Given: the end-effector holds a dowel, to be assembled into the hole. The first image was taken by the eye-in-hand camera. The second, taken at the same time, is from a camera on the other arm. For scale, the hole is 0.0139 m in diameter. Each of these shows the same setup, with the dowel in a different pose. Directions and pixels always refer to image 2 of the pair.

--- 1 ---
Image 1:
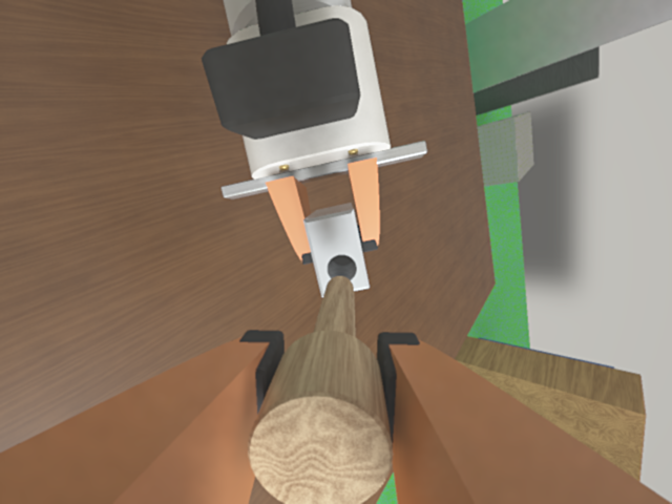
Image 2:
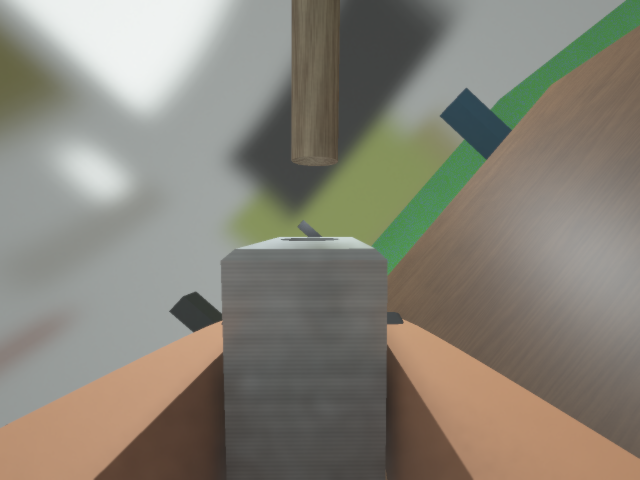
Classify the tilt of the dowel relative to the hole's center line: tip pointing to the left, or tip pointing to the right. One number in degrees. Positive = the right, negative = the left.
-1
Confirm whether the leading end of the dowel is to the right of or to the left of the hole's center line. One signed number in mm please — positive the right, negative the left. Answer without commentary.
+1.2
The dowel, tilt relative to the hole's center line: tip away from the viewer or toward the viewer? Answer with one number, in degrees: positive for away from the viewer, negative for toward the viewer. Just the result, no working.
+2
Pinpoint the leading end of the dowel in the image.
(314, 161)

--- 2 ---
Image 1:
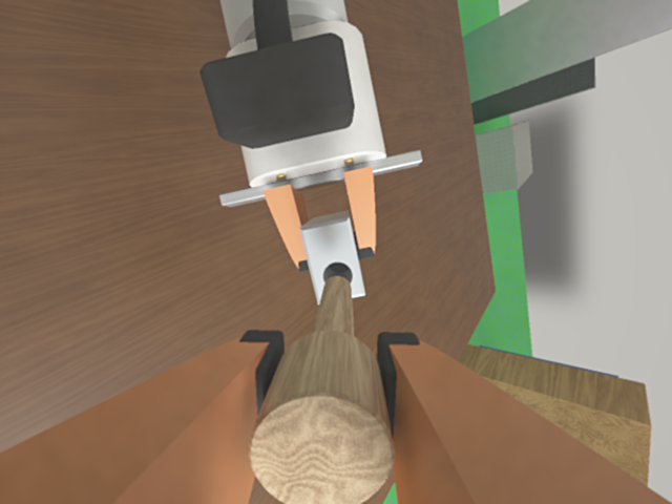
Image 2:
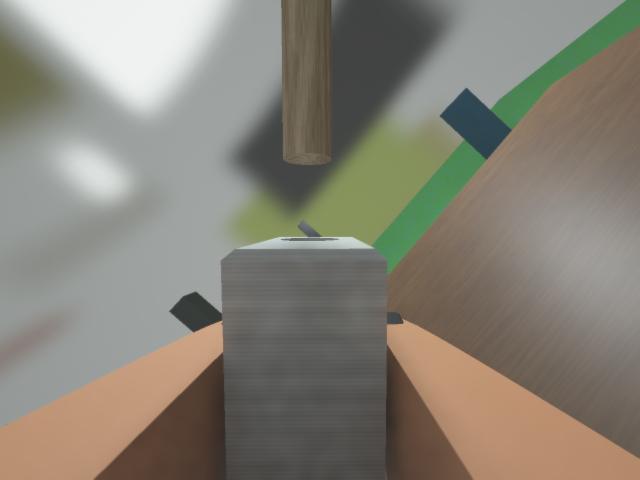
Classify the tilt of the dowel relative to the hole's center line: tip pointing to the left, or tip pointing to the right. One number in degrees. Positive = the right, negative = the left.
0
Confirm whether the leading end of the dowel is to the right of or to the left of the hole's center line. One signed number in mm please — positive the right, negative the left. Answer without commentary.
-0.5
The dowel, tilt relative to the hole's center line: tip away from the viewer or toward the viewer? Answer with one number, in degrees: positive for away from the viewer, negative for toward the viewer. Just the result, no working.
0
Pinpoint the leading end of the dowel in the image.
(307, 159)

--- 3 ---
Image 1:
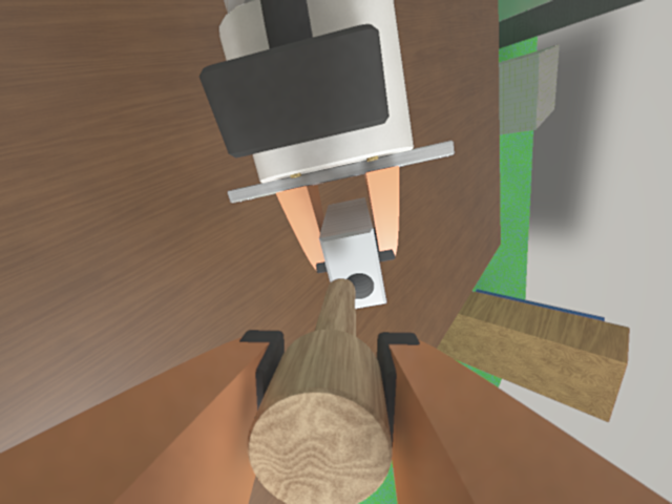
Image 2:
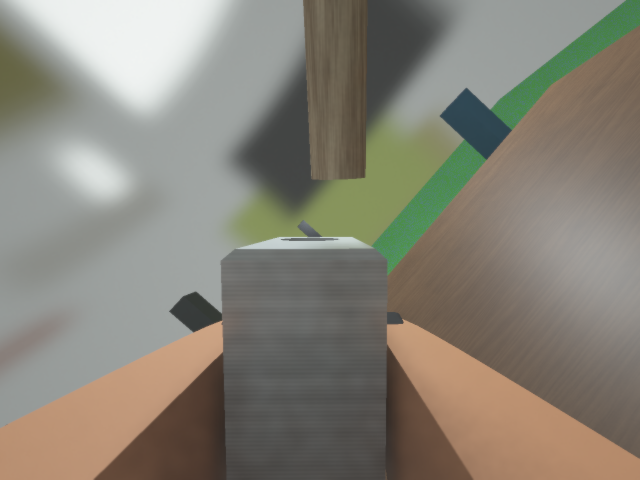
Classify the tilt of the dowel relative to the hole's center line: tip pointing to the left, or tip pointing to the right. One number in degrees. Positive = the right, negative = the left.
+2
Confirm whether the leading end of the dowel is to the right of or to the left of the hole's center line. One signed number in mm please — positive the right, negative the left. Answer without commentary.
+6.3
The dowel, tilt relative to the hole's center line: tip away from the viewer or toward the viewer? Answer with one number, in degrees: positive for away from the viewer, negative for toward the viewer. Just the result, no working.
+13
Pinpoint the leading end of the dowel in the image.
(338, 178)

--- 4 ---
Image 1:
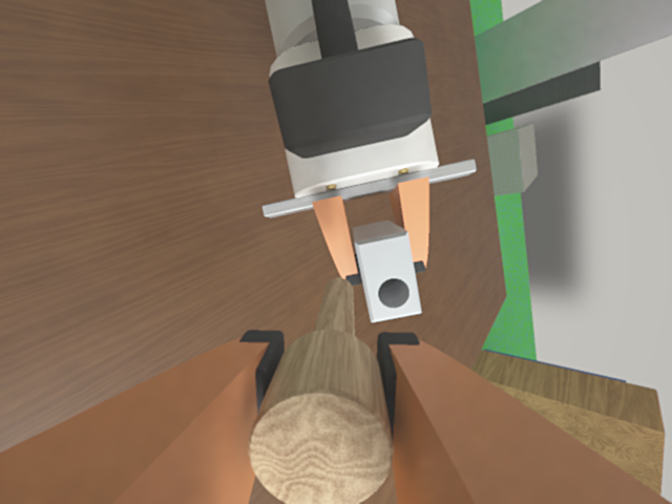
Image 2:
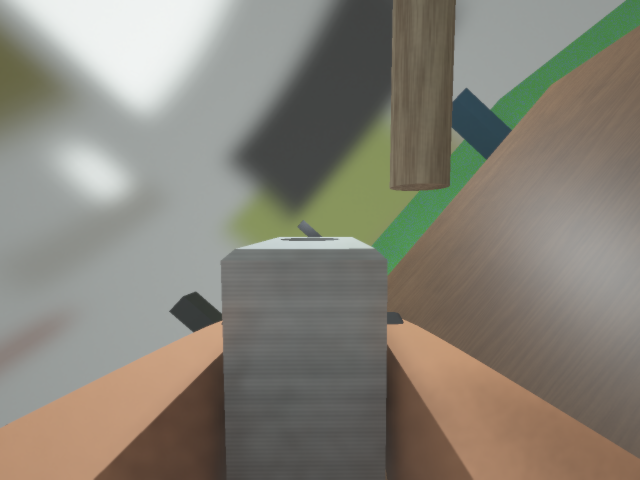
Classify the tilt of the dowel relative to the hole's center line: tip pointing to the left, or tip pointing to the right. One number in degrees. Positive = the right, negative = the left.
0
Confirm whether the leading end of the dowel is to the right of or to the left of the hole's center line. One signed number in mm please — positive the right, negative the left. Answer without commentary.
+23.2
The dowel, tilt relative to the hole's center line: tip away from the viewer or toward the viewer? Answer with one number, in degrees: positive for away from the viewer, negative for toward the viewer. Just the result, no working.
0
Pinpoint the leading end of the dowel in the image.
(418, 187)

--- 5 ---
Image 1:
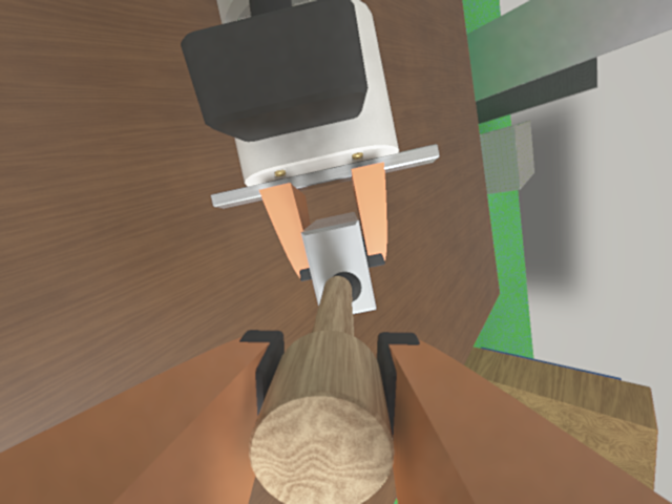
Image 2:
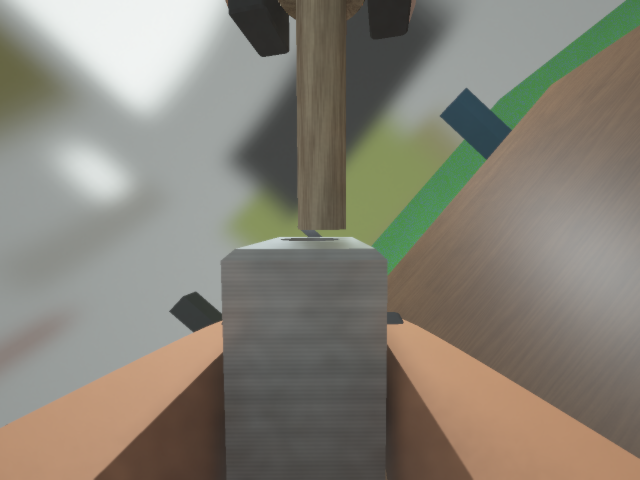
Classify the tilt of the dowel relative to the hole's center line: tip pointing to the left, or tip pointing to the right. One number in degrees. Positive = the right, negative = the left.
0
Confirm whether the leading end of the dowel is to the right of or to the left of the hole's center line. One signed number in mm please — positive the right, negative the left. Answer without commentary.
+2.8
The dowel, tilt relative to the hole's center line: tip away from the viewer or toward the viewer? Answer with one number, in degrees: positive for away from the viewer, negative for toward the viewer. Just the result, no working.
0
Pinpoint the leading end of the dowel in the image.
(322, 229)

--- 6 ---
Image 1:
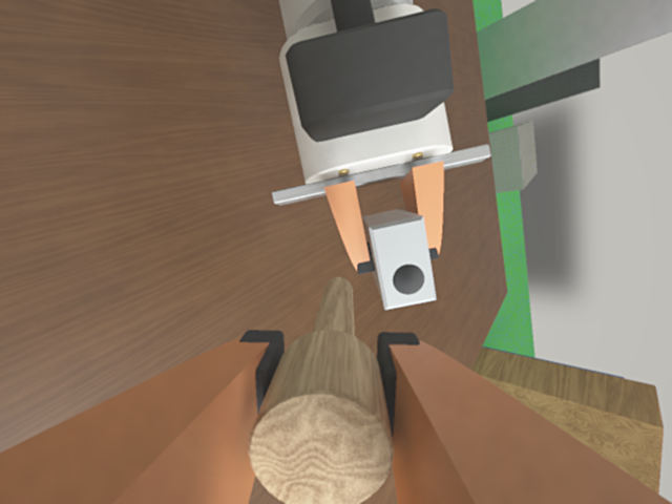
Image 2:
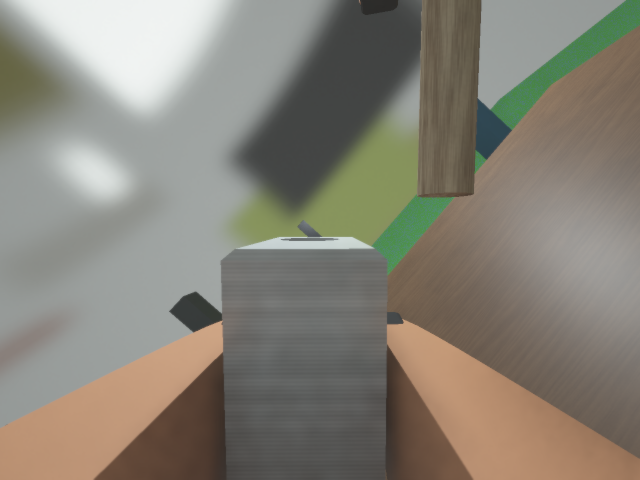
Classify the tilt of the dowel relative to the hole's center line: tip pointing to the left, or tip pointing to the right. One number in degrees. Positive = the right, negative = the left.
0
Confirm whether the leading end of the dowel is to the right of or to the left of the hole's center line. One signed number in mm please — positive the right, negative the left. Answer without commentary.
+29.9
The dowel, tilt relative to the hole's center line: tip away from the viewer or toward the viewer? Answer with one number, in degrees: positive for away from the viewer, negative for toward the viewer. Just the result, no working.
+1
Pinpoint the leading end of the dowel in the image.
(444, 195)
